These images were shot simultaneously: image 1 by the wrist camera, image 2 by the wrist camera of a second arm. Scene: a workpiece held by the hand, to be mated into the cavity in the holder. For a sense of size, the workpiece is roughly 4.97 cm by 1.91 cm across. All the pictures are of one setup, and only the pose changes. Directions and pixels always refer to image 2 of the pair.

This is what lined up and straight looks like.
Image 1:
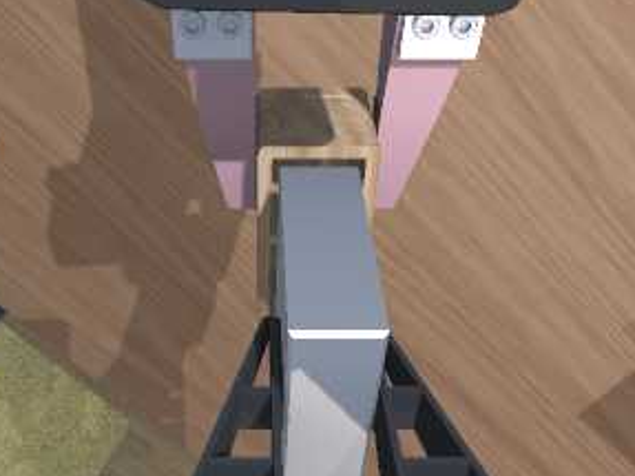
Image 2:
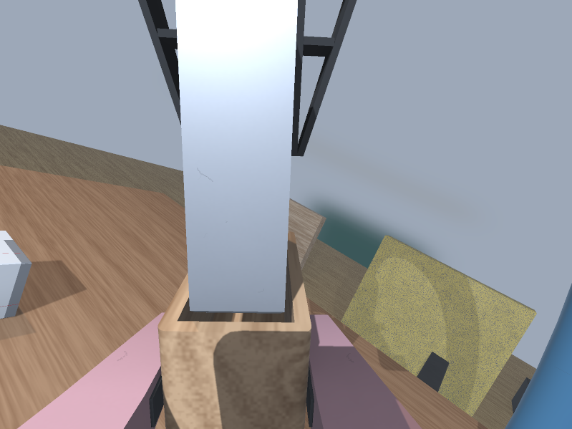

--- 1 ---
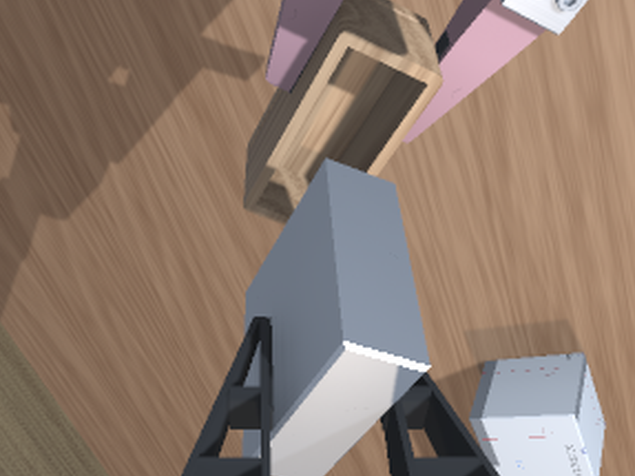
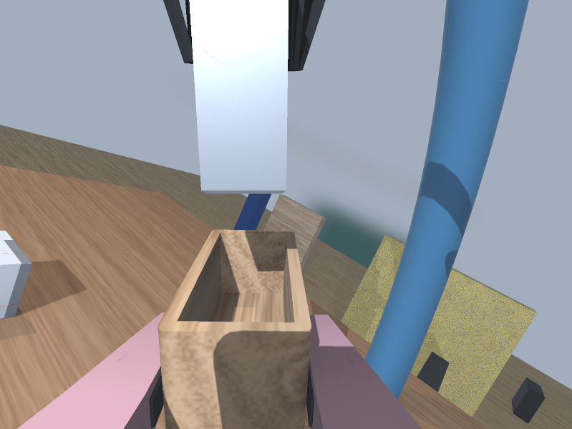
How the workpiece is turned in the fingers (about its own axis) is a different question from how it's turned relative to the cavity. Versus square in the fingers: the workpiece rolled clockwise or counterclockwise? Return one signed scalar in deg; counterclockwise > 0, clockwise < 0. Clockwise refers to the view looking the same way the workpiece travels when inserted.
-23

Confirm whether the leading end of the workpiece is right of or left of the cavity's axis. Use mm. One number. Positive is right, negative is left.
0.4

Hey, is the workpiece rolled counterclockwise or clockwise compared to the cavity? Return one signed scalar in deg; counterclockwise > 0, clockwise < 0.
2
